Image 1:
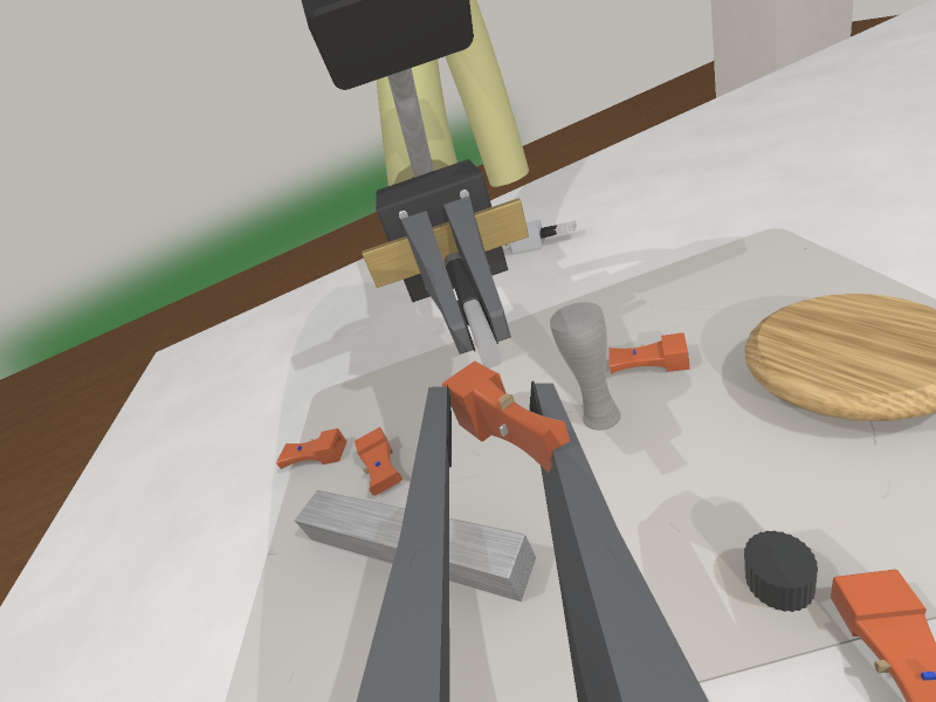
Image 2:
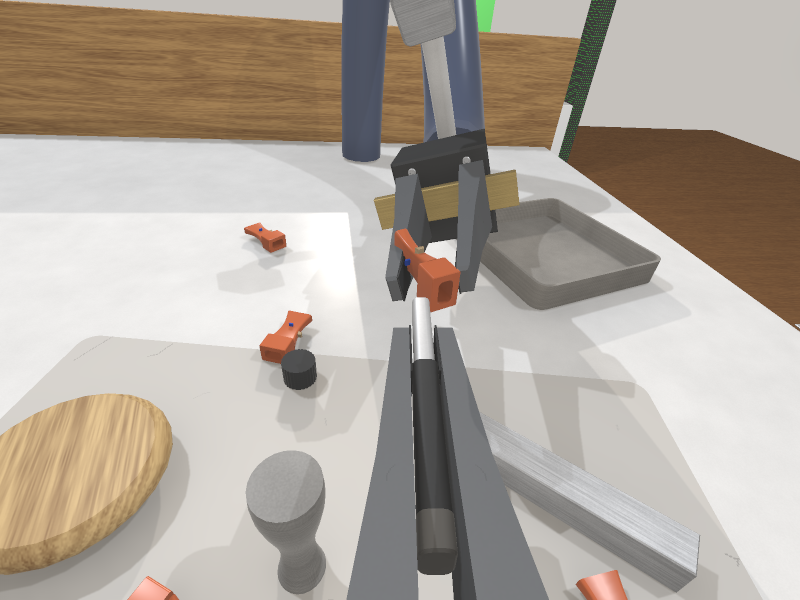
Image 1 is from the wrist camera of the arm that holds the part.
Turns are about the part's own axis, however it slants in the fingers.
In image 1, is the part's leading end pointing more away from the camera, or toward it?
Away
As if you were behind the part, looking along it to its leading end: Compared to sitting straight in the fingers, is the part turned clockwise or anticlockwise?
Anticlockwise
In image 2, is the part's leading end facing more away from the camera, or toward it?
Toward
